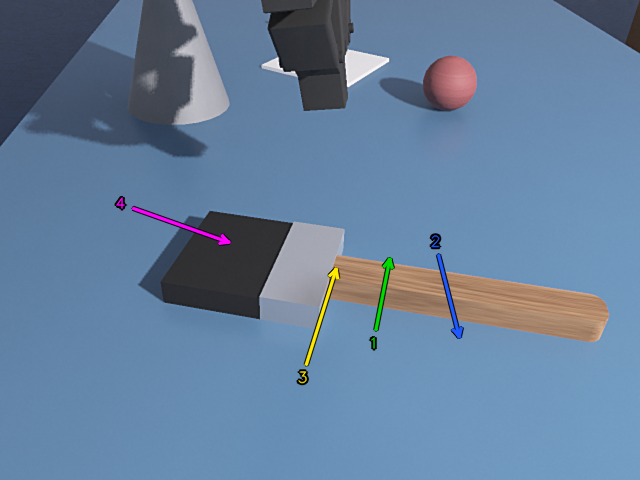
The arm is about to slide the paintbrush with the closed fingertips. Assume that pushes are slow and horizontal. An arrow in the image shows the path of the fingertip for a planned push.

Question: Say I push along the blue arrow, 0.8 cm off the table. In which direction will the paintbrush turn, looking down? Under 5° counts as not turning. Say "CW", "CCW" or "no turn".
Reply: CW

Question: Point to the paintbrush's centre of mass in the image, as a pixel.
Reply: [331, 275]
